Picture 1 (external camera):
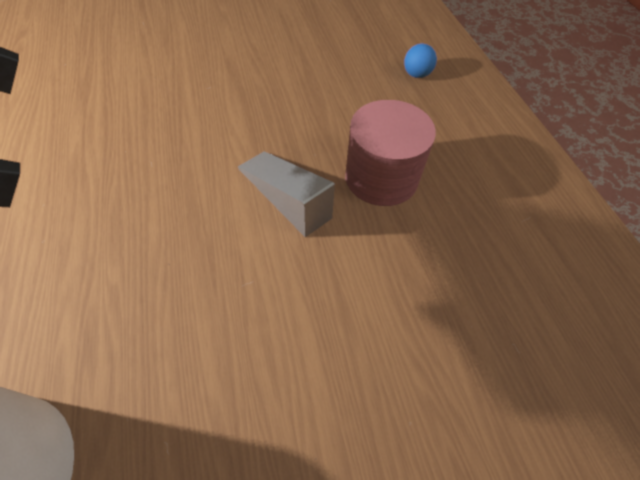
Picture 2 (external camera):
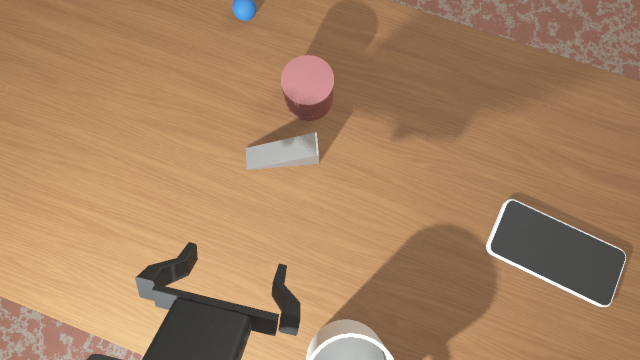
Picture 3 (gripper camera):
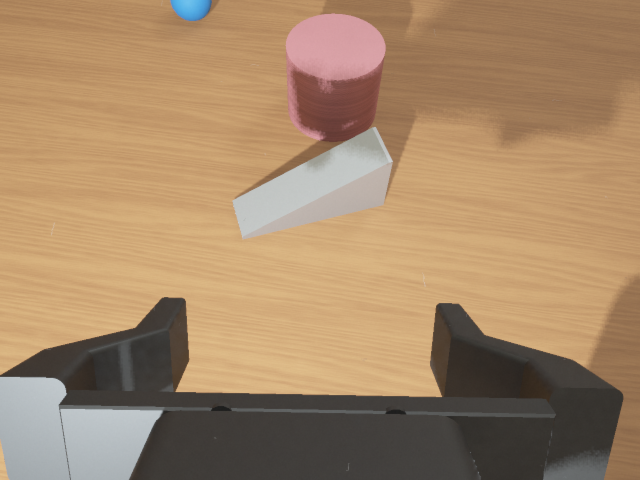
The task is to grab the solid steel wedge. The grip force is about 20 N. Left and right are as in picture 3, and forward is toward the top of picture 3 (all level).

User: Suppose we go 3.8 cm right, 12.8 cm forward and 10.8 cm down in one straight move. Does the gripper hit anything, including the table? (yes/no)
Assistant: yes
